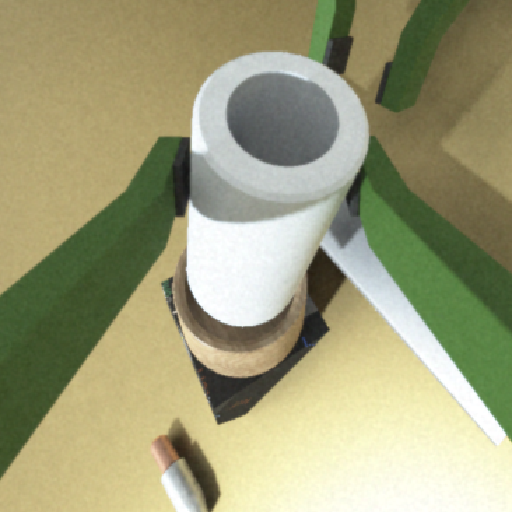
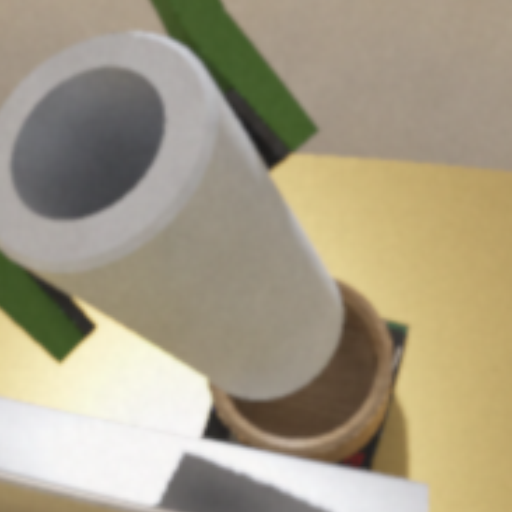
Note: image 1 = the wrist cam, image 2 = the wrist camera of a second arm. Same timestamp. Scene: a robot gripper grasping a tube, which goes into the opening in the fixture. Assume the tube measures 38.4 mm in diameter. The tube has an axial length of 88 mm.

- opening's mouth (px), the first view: x=240, y=277
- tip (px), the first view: x=244, y=262
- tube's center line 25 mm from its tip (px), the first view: x=251, y=233
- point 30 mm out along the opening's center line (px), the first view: x=237, y=239
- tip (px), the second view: x=262, y=319
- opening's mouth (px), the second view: x=297, y=360
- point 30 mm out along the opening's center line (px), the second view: x=287, y=325
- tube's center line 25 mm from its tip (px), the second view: x=229, y=285
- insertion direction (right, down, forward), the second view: [0.15, 0.22, 0.96]
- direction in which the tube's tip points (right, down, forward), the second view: [0.30, 0.20, 0.93]
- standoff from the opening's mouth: 26.1 mm
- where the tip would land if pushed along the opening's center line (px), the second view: x=274, y=350
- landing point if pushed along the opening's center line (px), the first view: x=246, y=294

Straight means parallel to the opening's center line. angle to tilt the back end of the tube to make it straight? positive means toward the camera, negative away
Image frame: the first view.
-6°

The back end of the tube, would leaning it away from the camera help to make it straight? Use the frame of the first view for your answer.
Yes

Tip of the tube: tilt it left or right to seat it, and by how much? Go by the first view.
Right by 7°

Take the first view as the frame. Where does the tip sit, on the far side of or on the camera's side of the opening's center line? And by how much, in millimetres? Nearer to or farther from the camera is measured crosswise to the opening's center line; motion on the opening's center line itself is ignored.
6.6 mm to the camera's side

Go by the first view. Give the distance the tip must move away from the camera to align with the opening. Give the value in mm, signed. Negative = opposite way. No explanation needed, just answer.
6.6

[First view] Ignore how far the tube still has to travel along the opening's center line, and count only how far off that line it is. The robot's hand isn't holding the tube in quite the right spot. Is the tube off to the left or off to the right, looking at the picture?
It's off to the right.

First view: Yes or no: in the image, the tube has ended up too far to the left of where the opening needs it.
No
